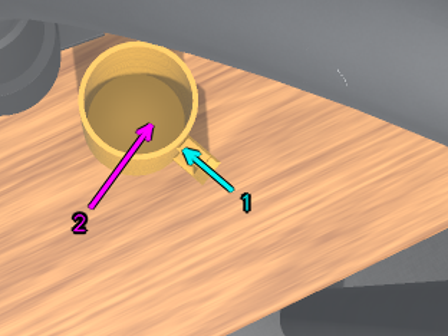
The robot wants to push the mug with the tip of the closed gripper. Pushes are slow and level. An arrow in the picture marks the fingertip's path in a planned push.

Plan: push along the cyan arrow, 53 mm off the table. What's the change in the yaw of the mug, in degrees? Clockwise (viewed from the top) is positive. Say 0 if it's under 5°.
0
